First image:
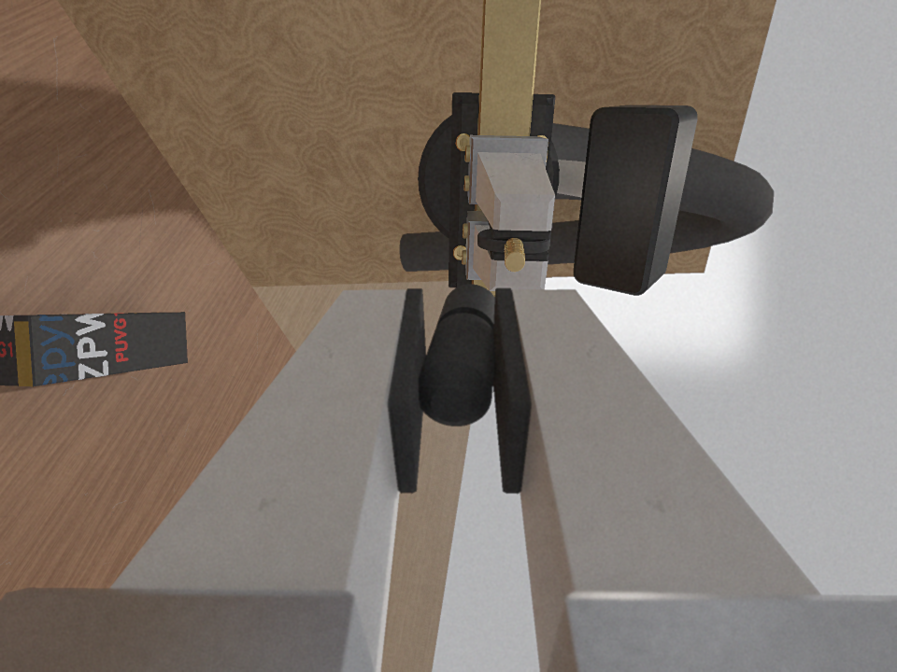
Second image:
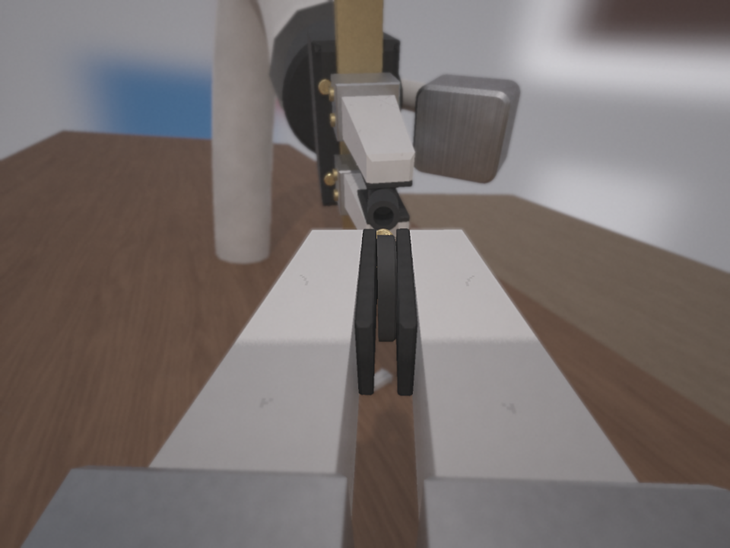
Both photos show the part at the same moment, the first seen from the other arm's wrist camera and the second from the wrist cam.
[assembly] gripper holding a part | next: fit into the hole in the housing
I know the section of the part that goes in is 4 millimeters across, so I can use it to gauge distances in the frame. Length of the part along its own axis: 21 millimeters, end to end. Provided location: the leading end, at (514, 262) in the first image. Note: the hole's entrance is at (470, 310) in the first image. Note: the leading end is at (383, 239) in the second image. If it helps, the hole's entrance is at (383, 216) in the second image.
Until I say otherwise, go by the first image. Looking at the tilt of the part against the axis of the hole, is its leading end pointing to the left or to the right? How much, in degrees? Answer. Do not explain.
Right, 1 degree
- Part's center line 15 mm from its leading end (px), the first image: (513, 240)
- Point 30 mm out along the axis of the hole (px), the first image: (483, 251)
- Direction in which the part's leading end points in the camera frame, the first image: [-0.10, 0.44, -0.89]
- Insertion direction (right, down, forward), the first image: [-0.12, 0.43, -0.89]
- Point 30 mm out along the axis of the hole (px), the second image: (386, 283)
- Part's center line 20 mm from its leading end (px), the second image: (387, 307)
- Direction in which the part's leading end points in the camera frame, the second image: [0.01, -0.52, 0.85]
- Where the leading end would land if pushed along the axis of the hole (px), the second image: (381, 191)
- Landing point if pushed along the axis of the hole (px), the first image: (515, 316)
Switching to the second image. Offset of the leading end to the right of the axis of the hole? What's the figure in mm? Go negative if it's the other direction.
-0.2
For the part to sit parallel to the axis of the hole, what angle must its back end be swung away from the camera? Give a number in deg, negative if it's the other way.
-1
